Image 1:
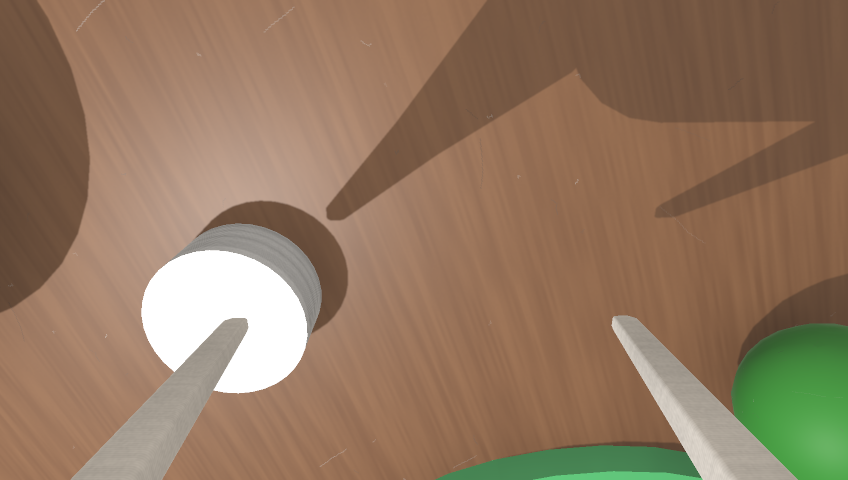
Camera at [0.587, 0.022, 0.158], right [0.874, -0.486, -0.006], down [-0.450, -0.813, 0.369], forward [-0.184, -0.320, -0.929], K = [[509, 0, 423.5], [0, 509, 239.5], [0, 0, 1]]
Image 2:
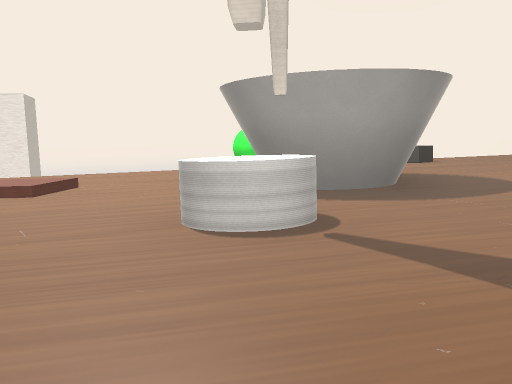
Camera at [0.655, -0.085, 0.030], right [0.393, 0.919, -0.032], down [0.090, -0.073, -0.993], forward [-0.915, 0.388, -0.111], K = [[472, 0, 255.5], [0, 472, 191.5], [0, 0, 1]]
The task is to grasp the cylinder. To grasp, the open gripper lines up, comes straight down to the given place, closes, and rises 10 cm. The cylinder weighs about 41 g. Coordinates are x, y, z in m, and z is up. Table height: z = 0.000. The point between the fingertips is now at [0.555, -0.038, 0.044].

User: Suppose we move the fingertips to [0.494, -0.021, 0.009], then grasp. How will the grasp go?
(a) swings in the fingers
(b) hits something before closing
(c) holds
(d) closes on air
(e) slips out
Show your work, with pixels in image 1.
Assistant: Open fingertips: [103, 306] and [385, 305]
Their height above the table: 0.009 m
Way in: clear.
The fingers overlap it by 0.014 m from their tips.
Width at the pads: 0.049 m
Once gripped, the pads press on it head-on.
Weight: about 41 g
Center of mass: [237, 307], 0.001 m horizontally from the middle of where it's gripped
The pads can hold that.
Answer: c

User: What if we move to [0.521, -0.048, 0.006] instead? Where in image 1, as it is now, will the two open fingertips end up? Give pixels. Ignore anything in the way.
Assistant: [220, 328] and [491, 327]

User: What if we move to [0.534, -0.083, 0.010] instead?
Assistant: [305, 394] and [569, 393]
